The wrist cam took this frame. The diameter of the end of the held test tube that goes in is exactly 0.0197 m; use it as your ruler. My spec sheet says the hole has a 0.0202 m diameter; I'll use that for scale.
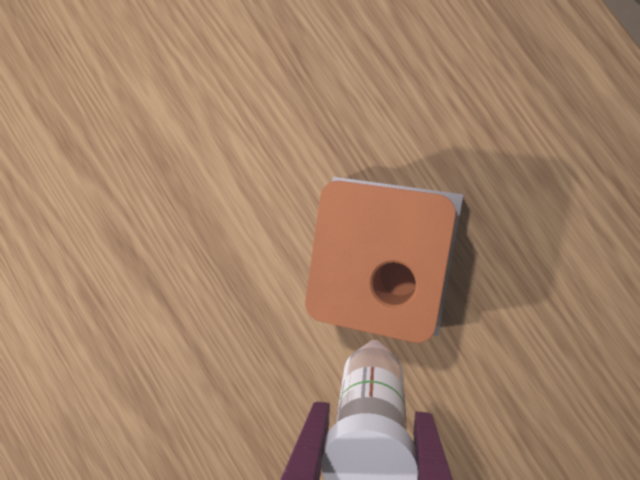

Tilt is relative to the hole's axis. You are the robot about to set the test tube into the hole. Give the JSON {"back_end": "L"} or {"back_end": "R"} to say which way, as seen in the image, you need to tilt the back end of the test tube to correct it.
{"back_end": "L"}
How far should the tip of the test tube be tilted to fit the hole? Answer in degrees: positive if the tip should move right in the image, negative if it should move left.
+7°
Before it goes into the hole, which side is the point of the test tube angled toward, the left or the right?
It's angled toward the left.
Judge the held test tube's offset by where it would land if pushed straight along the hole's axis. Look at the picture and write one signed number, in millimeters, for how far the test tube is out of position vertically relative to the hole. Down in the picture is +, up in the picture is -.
+16 mm
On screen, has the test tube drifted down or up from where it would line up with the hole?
Down
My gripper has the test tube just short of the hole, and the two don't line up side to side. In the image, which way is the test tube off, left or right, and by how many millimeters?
Left, 1 mm
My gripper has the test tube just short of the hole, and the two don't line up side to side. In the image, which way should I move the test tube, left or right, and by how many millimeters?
Right, 1 mm
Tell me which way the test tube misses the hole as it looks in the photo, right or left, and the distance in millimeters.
Left, 1 millimeter
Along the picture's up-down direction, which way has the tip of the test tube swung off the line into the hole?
Upward
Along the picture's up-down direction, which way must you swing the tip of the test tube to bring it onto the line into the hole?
Downward
